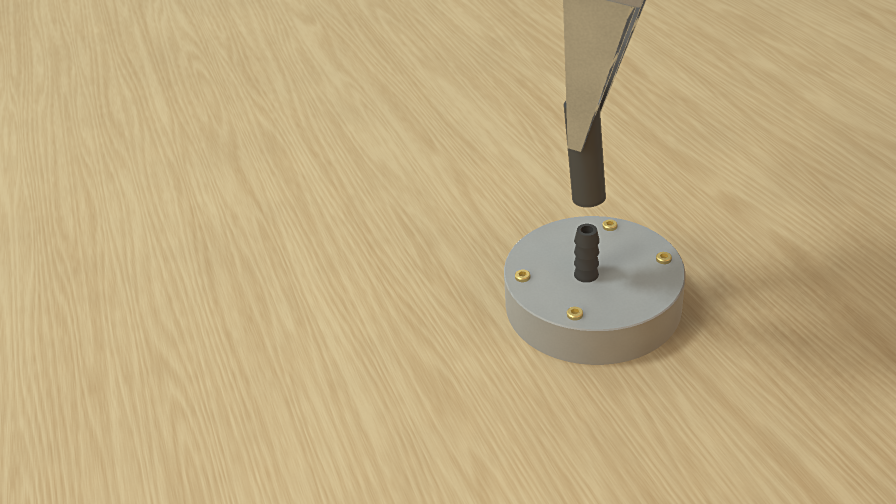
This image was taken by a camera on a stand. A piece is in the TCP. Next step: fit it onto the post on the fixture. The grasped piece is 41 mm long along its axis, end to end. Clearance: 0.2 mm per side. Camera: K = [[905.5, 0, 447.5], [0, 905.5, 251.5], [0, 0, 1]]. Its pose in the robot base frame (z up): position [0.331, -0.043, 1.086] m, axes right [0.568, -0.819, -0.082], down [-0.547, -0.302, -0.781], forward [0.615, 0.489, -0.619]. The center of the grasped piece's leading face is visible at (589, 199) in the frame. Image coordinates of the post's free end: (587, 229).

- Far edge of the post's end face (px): (587, 223)
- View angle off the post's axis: 52.8°
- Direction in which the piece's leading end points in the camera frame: [0.15, 0.82, 0.55]
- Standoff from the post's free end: 1.8 cm
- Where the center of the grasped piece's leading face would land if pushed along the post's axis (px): (588, 236)

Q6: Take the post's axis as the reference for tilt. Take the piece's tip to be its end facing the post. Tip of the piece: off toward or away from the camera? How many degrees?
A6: Toward, 3.8°

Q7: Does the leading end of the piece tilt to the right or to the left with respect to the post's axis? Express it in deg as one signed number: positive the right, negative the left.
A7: 4.7

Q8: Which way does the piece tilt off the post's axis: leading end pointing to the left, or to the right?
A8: Right

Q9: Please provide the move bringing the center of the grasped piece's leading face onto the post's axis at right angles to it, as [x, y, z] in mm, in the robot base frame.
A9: [3.8, 2.6, 0.0]

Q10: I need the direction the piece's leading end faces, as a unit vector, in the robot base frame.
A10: [-0.02, -0.10, -0.99]

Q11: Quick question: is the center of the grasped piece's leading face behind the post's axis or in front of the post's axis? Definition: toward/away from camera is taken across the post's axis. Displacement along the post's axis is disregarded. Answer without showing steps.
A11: In front

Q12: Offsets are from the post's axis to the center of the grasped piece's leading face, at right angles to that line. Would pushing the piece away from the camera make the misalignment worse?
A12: No

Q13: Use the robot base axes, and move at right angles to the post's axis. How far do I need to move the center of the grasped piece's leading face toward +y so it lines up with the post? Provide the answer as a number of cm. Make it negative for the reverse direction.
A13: 0.3

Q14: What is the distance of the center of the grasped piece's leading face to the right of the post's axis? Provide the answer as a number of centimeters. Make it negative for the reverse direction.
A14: 0.1

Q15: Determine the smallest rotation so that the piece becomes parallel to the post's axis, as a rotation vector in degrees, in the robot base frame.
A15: [6, -1, 0]
